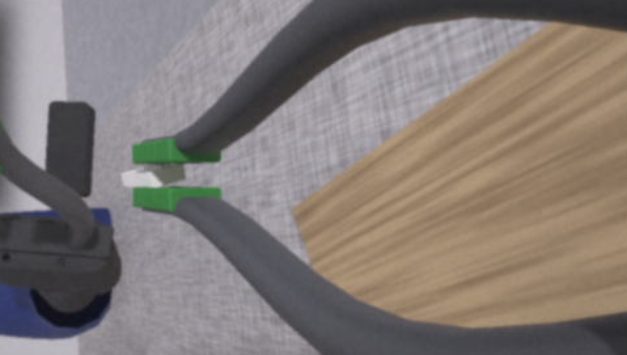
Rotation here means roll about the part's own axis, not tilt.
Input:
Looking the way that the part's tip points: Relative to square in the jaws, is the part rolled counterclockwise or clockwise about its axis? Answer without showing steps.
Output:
counterclockwise

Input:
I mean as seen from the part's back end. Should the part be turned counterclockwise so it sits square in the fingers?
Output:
no
